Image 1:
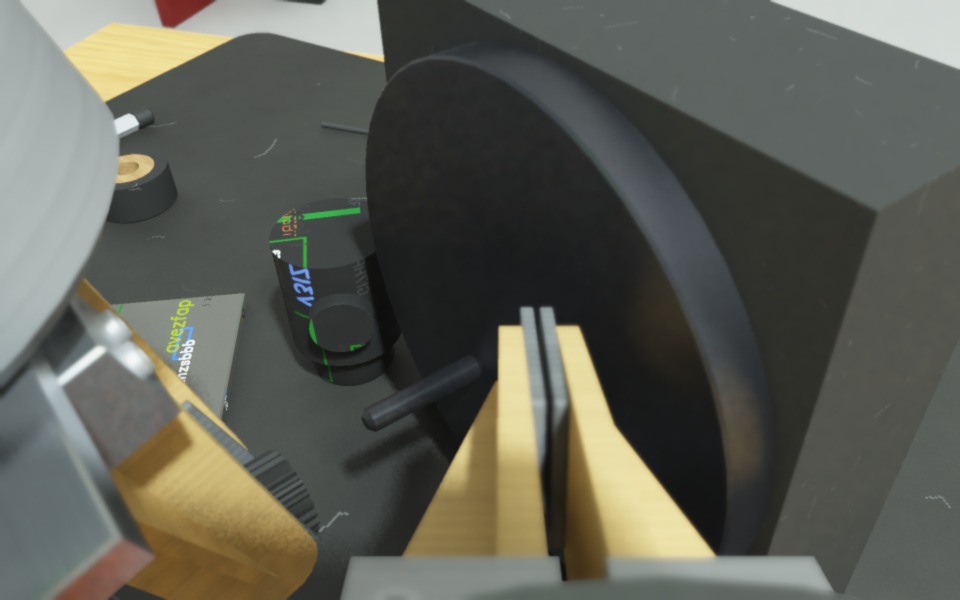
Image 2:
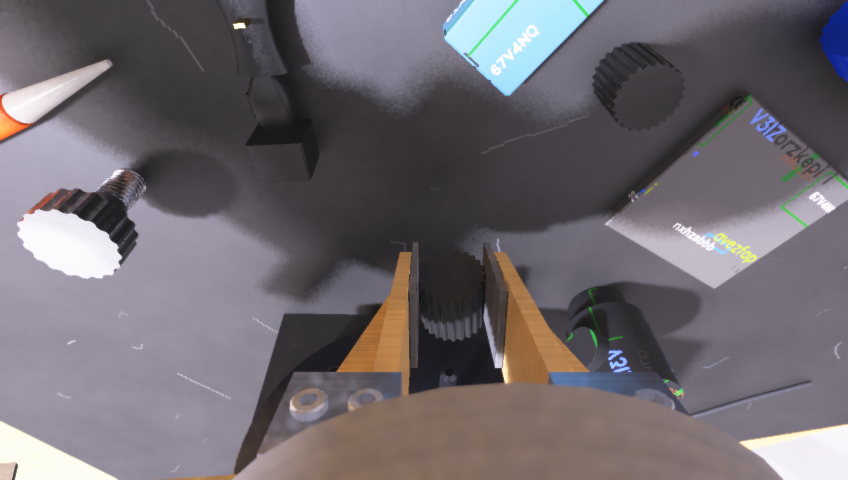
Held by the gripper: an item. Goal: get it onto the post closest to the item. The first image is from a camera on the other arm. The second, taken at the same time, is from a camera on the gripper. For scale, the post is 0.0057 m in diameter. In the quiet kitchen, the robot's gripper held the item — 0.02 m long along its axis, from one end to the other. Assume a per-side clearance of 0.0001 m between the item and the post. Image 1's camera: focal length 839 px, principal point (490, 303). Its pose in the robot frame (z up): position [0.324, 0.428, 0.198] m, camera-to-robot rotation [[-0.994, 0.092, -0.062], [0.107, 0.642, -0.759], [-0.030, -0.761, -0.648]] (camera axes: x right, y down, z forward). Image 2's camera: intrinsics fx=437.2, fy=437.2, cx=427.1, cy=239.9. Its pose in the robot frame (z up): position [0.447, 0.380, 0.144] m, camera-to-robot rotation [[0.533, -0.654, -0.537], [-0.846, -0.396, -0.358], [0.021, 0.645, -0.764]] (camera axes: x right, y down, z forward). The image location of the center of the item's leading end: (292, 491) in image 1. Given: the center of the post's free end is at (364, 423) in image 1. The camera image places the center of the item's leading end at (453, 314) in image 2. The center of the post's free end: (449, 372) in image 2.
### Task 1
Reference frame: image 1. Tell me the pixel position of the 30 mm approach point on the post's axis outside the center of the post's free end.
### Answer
(235, 490)

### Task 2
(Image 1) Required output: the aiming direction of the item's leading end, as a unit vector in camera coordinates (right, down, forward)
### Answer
[0.73, -0.41, 0.54]

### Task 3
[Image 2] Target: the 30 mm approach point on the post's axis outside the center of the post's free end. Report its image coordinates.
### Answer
(457, 314)

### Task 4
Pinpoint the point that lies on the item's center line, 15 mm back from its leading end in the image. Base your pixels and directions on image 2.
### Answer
(451, 284)

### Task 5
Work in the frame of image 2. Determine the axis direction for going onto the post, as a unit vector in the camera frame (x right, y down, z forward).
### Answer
[-0.05, 0.76, 0.64]

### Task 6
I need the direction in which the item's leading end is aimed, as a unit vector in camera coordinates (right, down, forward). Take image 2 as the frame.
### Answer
[0.08, 0.72, 0.69]

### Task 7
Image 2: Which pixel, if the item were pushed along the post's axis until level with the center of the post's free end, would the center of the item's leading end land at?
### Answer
(448, 349)

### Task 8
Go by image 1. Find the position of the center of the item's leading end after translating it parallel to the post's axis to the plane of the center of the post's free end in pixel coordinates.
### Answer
(369, 450)

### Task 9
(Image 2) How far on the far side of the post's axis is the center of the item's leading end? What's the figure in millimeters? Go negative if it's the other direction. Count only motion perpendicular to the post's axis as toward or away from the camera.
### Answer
9.3

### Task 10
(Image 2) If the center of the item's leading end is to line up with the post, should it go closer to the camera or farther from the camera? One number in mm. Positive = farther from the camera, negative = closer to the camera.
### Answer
-9.3

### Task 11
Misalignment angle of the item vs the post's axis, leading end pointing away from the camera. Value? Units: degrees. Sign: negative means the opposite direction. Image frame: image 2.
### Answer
4.9

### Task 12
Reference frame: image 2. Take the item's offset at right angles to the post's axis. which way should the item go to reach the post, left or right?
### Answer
right

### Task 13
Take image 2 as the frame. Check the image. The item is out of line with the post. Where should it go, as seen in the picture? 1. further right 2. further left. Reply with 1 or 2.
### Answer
1
